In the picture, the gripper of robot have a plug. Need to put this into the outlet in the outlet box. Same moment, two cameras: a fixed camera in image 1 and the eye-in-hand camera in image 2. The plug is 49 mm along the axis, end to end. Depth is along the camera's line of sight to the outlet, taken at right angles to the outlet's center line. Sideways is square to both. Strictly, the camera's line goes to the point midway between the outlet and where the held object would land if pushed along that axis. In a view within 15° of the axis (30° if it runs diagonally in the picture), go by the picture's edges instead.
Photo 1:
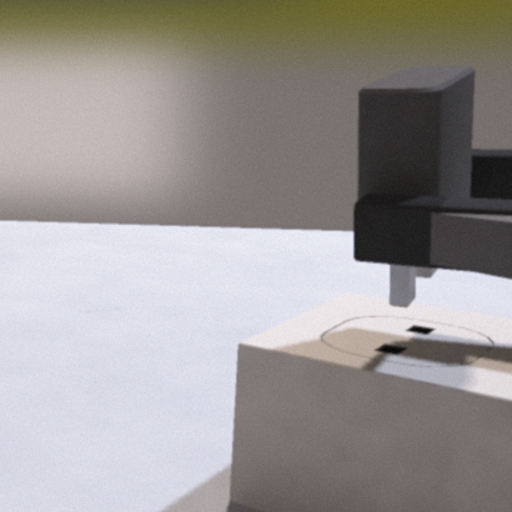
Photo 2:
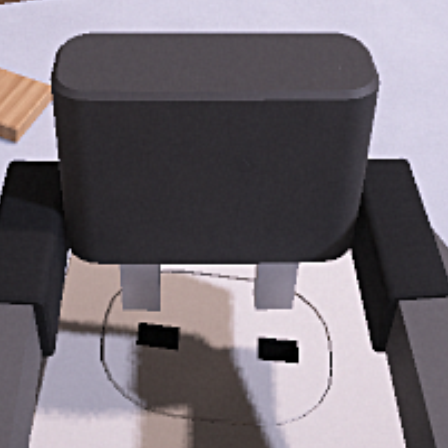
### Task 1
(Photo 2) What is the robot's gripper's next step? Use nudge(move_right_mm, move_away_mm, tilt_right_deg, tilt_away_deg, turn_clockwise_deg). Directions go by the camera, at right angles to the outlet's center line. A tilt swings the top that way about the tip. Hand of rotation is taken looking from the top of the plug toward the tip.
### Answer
nudge(3.6, 2.4, 7, 0, 4)
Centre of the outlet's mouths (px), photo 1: (406, 339)
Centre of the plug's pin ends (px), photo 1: (414, 288)
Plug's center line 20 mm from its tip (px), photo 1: (416, 204)
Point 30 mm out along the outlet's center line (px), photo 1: (417, 214)
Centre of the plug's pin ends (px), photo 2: (207, 303)
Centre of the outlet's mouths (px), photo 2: (218, 343)
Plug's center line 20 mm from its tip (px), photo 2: (210, 218)
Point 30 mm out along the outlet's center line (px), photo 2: (248, 231)
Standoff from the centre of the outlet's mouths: 13.4 mm
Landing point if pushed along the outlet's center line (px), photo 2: (196, 349)
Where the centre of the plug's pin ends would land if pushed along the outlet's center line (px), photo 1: (409, 344)
